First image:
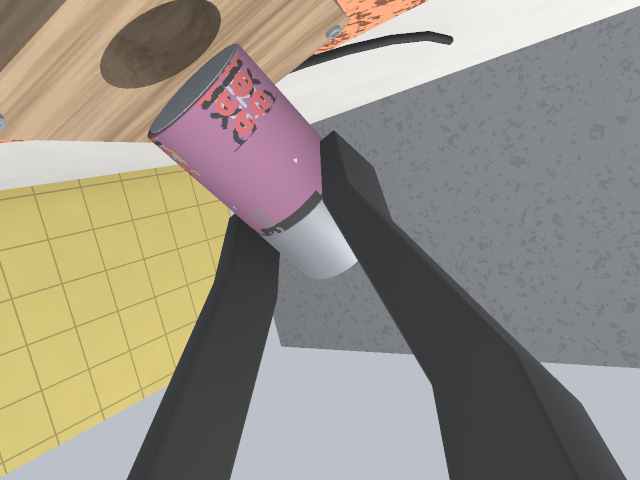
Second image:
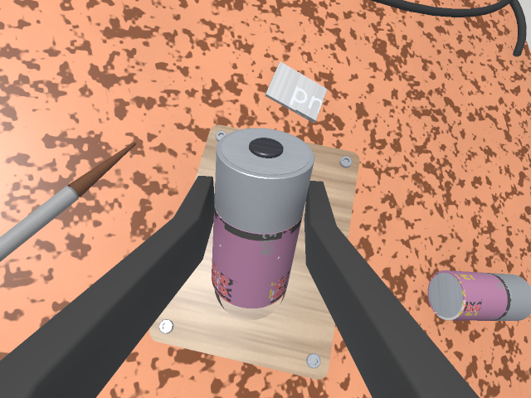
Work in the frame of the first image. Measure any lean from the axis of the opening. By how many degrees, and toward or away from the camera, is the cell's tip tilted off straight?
31 degrees, toward the camera.
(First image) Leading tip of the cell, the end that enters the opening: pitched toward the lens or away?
Toward the lens
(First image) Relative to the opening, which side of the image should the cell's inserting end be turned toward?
Right
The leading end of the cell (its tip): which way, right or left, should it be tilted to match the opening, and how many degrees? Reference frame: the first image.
Right, 14°
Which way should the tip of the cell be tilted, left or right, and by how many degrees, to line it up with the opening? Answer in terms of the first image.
Right, 14 degrees
